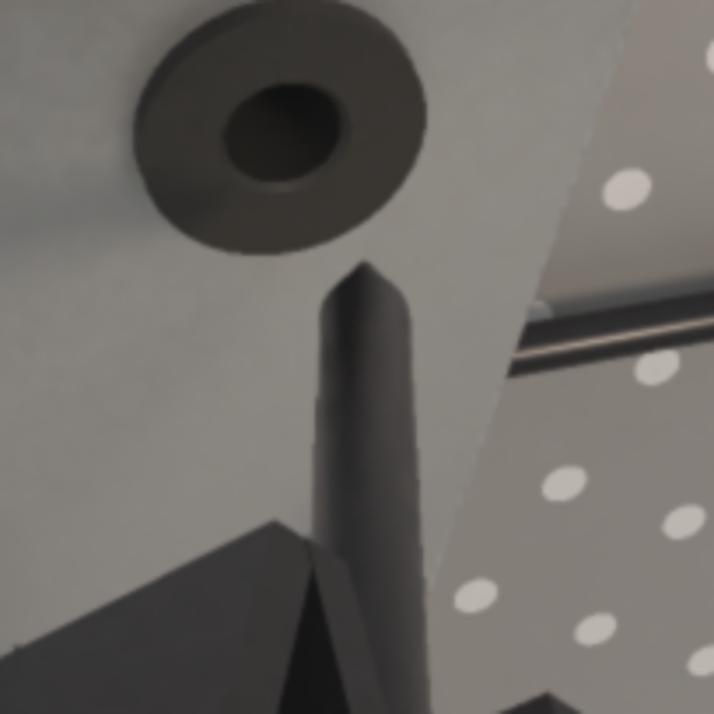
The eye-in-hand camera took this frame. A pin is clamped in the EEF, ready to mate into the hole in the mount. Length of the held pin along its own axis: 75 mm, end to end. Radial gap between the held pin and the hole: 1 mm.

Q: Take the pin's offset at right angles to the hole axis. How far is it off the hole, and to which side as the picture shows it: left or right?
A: 1 mm to the right
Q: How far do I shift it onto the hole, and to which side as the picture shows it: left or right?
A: 1 mm to the left
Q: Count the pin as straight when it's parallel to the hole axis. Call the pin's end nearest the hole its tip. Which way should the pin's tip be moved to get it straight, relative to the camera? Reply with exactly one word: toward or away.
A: toward
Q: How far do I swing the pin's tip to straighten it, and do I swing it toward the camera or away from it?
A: 20°, toward the camera
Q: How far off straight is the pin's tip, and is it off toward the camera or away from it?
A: 20°, away from the camera
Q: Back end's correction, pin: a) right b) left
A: a
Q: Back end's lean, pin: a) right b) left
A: b
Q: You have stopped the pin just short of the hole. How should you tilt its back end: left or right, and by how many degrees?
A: Right, 8°
